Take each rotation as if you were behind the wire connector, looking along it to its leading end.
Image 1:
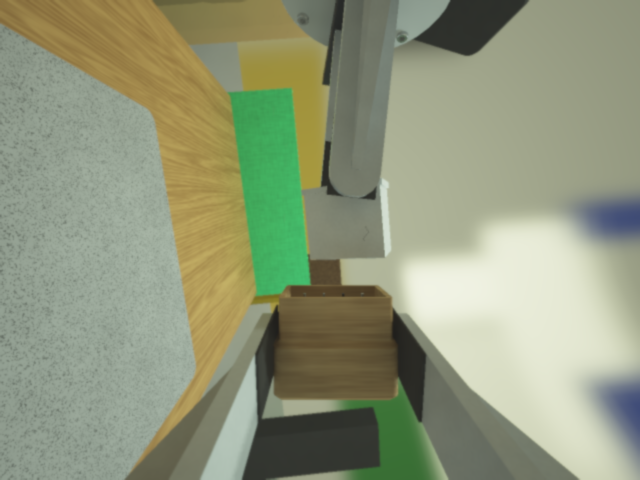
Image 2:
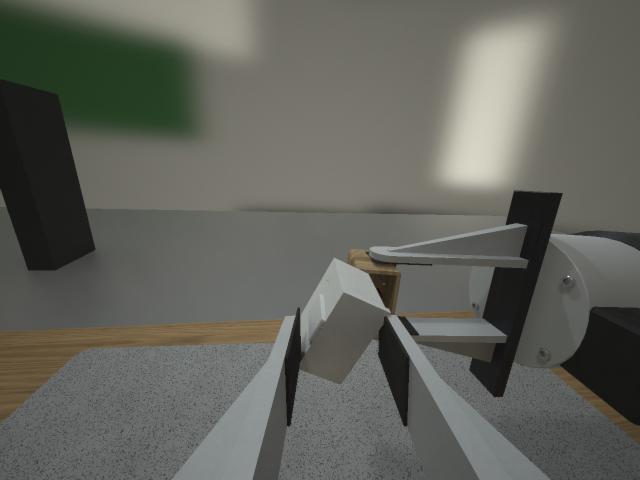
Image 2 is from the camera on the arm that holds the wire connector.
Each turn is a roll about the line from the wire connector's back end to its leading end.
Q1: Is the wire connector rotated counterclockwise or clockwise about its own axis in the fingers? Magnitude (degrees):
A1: clockwise, 29°

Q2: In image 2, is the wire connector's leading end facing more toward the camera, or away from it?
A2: away

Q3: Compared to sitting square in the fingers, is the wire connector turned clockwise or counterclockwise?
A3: clockwise
